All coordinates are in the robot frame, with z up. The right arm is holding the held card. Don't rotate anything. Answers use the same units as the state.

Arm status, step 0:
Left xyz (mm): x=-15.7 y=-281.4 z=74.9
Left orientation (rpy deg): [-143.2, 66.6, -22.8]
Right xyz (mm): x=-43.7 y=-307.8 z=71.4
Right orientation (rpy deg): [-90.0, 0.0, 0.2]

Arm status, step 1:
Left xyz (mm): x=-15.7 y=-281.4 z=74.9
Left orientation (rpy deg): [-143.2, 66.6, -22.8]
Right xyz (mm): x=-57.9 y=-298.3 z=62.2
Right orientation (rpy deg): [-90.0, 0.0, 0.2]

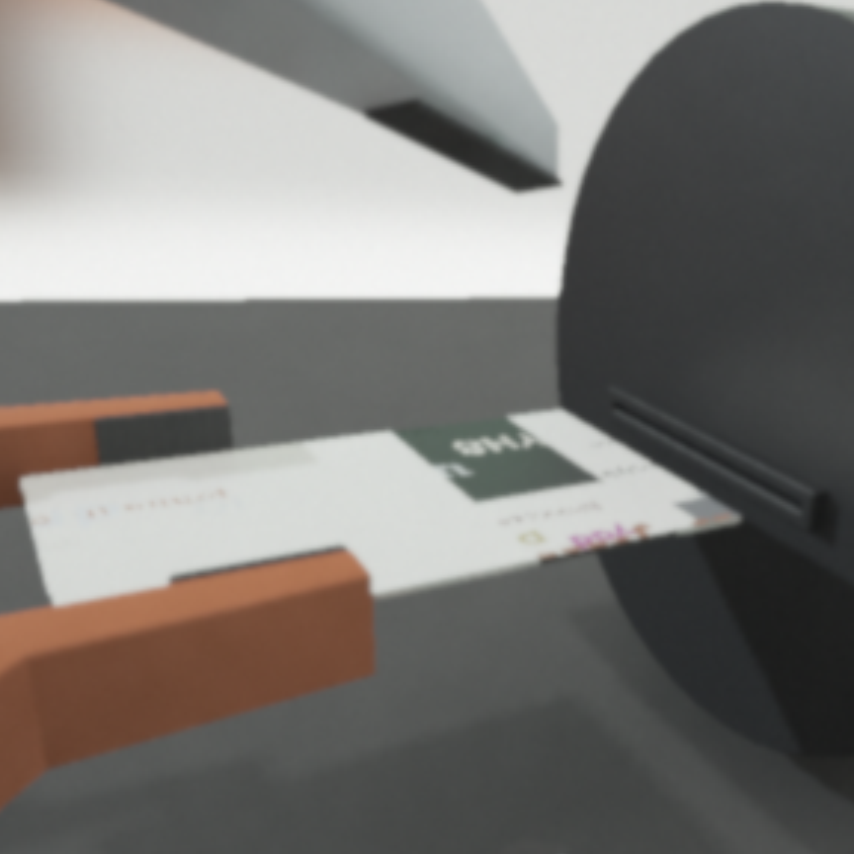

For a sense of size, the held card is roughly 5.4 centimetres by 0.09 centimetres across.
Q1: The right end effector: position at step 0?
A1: x=-43.7 y=-307.8 z=71.4
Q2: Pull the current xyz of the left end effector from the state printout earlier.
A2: x=-15.7 y=-281.4 z=74.9
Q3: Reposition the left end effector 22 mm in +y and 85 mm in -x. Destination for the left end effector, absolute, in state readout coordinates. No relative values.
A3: x=-100.7 y=-259.4 z=74.9
